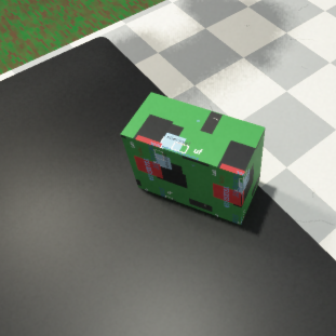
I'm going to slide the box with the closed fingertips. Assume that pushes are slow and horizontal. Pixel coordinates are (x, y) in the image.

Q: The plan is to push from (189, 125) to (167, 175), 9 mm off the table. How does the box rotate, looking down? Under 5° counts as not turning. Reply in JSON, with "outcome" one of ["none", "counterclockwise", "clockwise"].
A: {"outcome": "counterclockwise"}
